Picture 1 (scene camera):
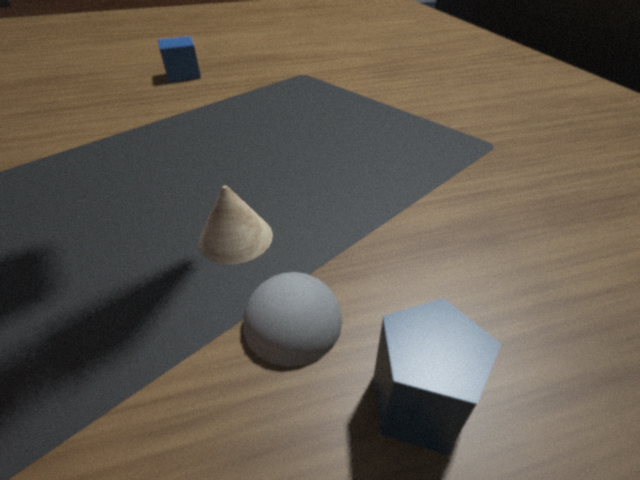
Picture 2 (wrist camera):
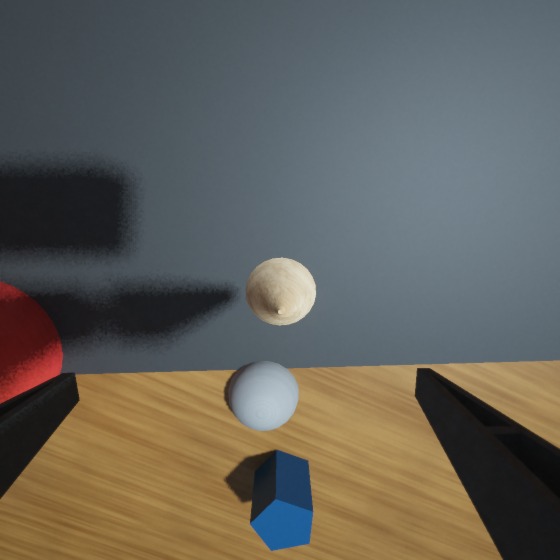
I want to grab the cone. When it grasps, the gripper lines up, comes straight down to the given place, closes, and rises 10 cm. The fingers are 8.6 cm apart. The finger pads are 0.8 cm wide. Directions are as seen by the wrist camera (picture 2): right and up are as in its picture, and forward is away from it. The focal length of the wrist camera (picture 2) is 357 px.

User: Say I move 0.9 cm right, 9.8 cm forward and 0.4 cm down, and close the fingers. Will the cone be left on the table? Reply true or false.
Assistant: true
